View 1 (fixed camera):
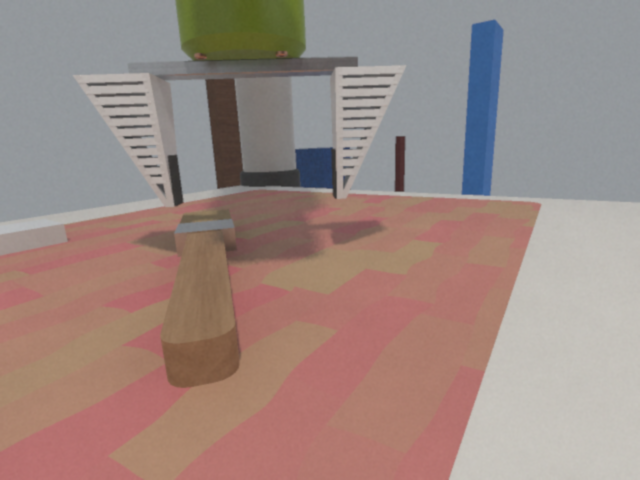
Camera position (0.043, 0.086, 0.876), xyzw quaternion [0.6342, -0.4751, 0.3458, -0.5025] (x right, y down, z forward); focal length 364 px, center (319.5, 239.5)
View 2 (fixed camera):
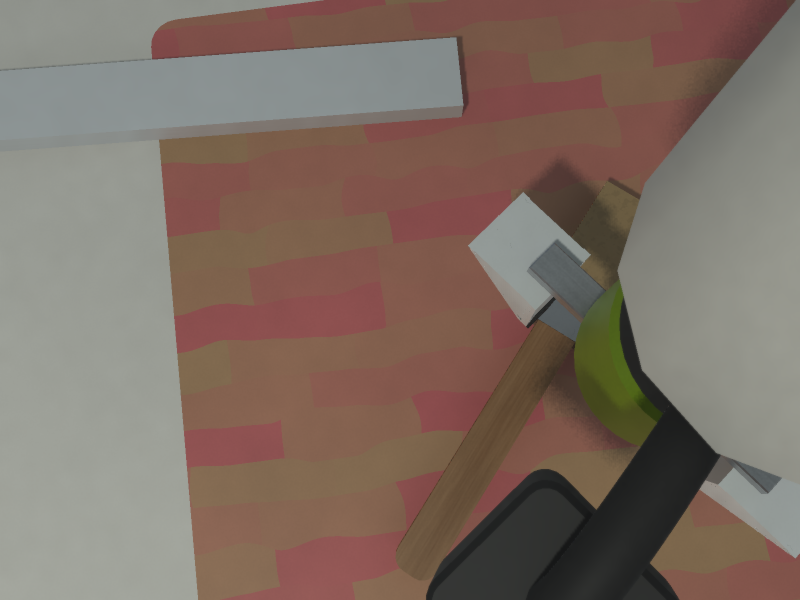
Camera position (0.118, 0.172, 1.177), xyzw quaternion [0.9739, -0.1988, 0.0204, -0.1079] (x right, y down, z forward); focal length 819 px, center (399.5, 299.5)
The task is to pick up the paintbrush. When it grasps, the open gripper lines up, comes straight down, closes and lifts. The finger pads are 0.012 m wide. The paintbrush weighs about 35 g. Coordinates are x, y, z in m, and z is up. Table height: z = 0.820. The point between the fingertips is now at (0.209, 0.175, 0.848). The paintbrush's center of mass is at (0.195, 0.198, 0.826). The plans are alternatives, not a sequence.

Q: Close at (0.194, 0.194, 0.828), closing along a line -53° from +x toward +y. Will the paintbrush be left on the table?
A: No.

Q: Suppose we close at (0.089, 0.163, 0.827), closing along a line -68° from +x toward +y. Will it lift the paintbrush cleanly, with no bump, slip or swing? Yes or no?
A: No

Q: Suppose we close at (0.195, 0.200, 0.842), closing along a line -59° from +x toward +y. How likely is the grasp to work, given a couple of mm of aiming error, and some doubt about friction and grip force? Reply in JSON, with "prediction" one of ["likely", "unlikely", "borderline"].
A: {"prediction": "unlikely"}

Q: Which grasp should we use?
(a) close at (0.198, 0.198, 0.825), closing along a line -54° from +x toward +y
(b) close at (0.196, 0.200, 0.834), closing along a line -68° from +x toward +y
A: (a)

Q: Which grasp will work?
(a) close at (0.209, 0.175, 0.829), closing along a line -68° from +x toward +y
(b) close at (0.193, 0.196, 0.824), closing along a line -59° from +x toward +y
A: (b)

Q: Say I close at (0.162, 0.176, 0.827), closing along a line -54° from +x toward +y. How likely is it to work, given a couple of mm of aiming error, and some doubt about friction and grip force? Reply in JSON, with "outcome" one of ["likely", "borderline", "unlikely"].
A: {"outcome": "likely"}

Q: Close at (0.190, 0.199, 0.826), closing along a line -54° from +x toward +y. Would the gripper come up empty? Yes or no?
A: No

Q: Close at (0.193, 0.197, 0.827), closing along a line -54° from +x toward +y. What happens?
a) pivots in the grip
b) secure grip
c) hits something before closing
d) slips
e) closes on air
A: b
